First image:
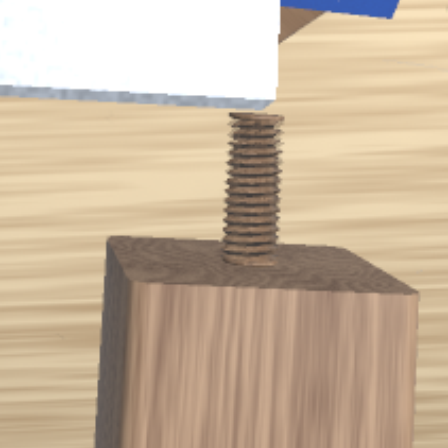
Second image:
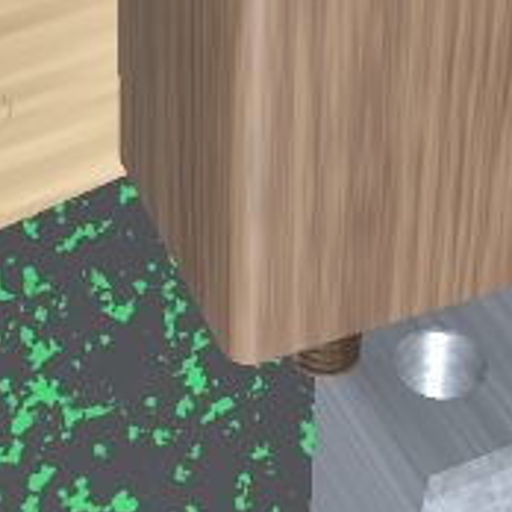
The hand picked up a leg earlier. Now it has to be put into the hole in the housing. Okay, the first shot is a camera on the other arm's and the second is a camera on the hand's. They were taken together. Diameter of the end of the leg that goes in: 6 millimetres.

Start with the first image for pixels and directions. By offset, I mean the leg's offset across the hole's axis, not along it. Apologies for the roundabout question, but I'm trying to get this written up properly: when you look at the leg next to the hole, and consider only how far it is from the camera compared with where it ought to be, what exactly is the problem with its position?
It's too far from the camera

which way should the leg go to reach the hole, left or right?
left

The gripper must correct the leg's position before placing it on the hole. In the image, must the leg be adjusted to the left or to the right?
To the left

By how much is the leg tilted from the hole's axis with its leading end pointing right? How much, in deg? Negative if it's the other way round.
0

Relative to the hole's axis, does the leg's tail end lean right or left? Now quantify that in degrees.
0 deg
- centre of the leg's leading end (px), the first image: (256, 114)
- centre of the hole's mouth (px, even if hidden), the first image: (178, 102)
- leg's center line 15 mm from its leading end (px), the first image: (249, 264)
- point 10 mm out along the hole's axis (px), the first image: (172, 205)
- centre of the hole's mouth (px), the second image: (440, 362)
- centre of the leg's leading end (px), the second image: (325, 354)
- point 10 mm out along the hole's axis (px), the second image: (446, 264)
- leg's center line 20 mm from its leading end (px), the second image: (333, 150)
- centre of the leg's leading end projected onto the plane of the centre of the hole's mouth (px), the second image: (324, 362)
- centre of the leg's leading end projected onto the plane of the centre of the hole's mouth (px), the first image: (257, 105)
